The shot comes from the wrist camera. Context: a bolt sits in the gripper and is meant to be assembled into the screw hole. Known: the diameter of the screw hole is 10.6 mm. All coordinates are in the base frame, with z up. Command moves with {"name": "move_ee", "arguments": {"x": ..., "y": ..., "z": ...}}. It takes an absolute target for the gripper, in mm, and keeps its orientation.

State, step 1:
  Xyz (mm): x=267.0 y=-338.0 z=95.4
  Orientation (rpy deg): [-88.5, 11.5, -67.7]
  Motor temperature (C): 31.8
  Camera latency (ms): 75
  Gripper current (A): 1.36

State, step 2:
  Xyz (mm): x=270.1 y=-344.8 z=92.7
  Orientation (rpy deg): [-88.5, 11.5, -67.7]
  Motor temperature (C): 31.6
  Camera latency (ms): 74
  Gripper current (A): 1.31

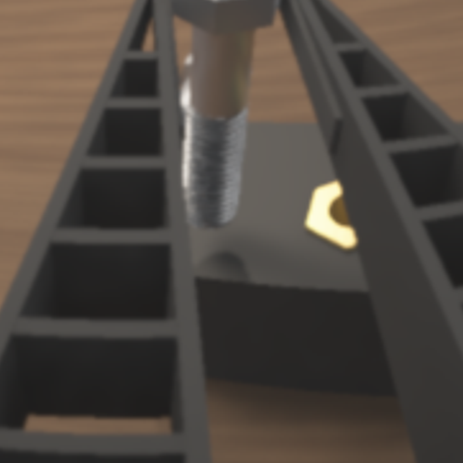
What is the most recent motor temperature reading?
31.6 C

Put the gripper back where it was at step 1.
{"name": "move_ee", "arguments": {"x": 267.0, "y": -338.0, "z": 95.4}}

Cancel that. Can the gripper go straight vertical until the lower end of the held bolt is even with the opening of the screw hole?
{"name": "move_ee", "arguments": {"x": 270.1, "y": -344.8, "z": 85.6}}
